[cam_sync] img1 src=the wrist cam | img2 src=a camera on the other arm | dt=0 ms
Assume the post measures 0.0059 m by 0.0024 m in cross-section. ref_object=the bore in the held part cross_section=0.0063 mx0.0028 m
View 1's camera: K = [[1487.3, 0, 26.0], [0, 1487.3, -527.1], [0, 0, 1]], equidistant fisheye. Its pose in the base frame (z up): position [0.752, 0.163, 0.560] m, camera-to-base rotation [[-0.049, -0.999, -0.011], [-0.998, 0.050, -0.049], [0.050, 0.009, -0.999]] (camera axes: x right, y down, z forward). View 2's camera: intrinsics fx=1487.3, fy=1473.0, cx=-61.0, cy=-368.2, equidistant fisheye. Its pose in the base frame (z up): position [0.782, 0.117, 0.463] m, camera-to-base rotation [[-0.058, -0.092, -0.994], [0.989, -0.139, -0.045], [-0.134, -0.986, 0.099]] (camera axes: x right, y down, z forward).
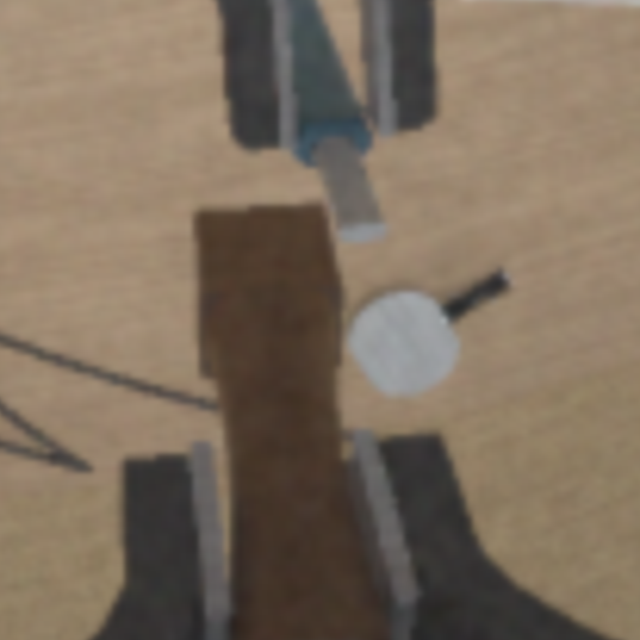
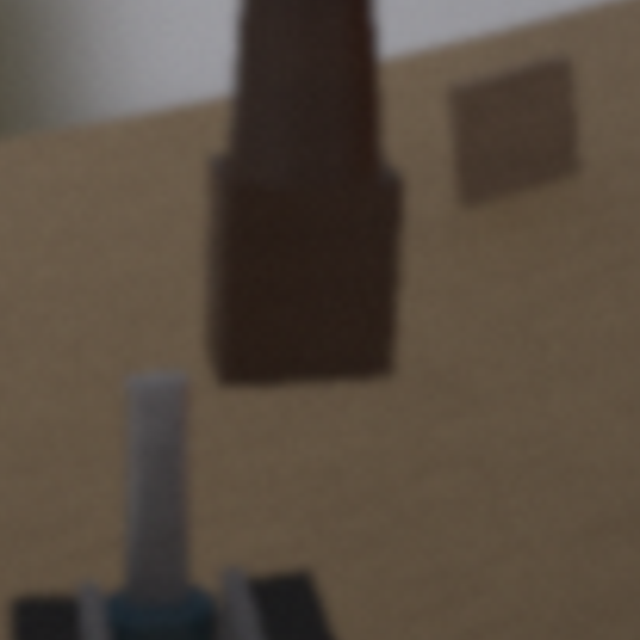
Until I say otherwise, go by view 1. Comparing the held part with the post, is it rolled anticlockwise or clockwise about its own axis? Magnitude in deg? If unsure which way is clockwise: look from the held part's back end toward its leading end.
0.0 degrees
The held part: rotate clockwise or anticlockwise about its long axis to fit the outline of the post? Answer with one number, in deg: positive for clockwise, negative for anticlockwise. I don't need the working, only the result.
0.0
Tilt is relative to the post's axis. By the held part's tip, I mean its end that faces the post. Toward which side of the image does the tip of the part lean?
Right
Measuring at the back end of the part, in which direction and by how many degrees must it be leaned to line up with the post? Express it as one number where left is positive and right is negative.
-2.3°
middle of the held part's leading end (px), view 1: [259, 246]
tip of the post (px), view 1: [363, 232]
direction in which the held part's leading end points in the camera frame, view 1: [0.08, -0.03, 1.00]
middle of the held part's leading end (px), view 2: [295, 361]
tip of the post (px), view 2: [156, 378]
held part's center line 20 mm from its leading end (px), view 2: [304, 148]
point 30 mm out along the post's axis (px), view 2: [148, 52]
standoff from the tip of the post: 0 mm
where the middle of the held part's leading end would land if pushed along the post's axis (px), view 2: [295, 365]
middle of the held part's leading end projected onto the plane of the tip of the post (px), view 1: [259, 244]
